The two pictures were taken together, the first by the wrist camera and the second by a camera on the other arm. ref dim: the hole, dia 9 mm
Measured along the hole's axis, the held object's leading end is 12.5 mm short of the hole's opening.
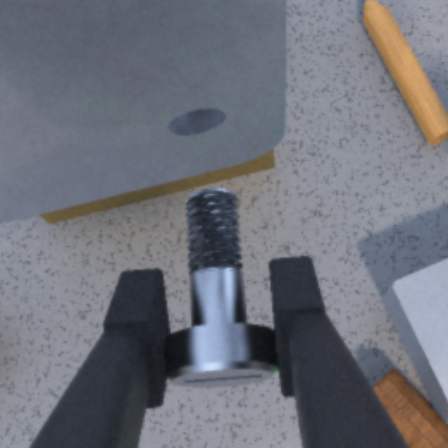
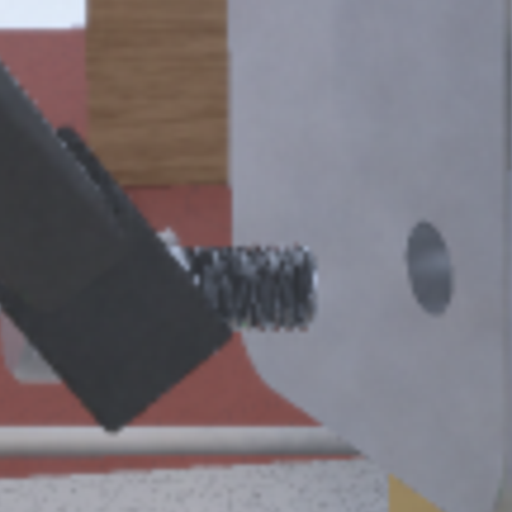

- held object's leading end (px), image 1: (211,198)
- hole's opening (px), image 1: (197,122)
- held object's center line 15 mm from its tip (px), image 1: (217,296)
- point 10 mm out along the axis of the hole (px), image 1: (212,182)
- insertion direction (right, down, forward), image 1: [-0.23, -0.92, 0.31]
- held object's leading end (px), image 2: (306,287)
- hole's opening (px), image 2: (429,268)
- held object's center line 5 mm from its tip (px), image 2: (253,288)
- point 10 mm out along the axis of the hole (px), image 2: (333,285)
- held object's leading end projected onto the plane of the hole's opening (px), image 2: (425,266)
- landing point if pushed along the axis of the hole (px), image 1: (193,123)
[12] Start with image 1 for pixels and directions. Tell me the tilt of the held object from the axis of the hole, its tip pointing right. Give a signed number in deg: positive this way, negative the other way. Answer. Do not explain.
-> 9
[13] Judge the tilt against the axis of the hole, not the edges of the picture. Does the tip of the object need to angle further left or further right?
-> Further left
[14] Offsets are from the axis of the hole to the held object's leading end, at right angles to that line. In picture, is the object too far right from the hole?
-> No
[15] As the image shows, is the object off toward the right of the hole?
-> No
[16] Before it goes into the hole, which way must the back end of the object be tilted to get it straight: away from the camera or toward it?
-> The back end must be tilted 6° away from the camera.
